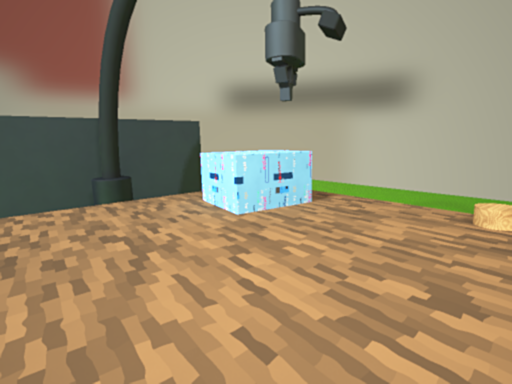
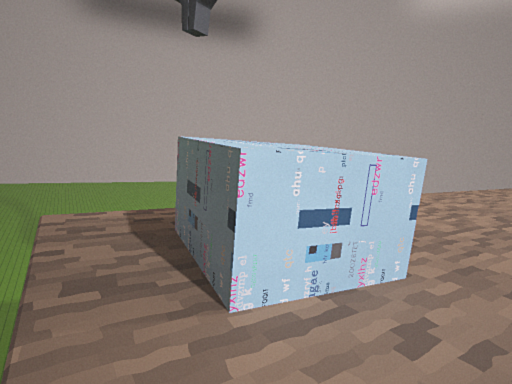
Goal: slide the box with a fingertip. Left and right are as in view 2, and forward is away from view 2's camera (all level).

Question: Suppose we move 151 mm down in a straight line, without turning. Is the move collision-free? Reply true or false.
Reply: false
